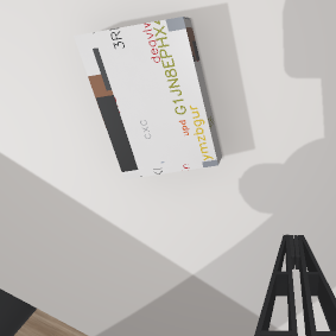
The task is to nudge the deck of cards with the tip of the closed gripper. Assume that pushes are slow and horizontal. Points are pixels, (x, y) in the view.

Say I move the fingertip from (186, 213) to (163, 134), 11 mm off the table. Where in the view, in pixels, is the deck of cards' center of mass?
(155, 102)

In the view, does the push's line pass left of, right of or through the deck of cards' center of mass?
Through it

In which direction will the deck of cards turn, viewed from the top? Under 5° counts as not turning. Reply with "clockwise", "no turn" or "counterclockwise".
no turn
